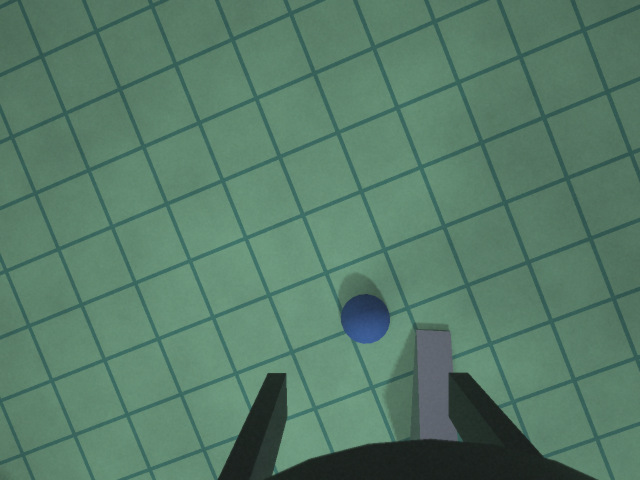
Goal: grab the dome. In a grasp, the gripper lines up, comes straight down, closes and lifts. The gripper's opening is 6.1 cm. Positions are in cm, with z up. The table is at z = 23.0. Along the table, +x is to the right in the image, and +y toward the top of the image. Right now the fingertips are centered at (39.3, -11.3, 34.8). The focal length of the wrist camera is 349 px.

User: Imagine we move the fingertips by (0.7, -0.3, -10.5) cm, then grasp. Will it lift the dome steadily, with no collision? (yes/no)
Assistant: no

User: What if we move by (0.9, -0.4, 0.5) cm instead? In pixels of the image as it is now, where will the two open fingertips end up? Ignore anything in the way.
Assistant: (308, 410) and (476, 410)

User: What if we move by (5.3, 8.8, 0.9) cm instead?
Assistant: (436, 158) and (620, 151)

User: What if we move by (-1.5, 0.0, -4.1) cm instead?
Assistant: (270, 354) and (391, 353)

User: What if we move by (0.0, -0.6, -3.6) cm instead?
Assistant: (297, 369) and (423, 369)
